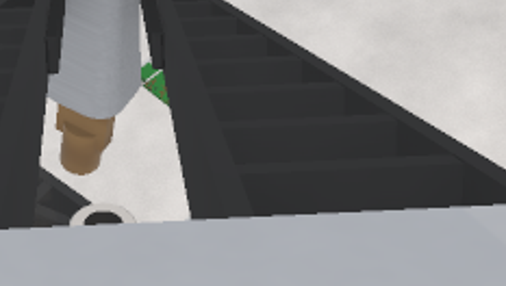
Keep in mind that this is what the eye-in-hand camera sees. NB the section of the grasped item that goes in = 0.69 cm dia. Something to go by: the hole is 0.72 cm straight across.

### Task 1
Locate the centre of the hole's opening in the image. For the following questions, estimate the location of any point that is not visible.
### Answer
(103, 224)
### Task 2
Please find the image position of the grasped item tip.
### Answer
(79, 160)
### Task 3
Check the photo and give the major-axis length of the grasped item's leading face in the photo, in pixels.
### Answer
41
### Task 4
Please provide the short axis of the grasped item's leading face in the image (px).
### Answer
30
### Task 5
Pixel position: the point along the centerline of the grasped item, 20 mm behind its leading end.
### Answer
(91, 75)
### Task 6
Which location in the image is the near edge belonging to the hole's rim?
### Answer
(103, 239)
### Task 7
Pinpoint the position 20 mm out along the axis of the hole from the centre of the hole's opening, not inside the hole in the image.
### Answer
(105, 136)
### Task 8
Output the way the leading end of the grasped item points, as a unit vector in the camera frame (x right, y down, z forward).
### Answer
[-0.13, 0.75, 0.65]
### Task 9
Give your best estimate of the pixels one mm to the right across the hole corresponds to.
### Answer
5.7
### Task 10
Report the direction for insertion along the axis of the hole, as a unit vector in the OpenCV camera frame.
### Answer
[-0.04, 0.84, 0.54]
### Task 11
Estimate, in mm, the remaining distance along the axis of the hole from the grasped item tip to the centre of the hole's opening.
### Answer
15.6 mm
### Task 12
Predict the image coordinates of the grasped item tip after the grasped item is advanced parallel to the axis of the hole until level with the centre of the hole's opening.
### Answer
(79, 228)
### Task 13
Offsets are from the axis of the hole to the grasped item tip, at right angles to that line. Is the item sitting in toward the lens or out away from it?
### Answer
in
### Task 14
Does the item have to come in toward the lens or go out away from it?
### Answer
out
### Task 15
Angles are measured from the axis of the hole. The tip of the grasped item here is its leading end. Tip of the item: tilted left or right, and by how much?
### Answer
Left by 5°
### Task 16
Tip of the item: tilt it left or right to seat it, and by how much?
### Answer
Right by 5°
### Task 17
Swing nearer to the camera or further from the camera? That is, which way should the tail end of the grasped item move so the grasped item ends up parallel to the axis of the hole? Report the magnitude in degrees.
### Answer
8° further
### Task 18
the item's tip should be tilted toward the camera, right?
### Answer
yes
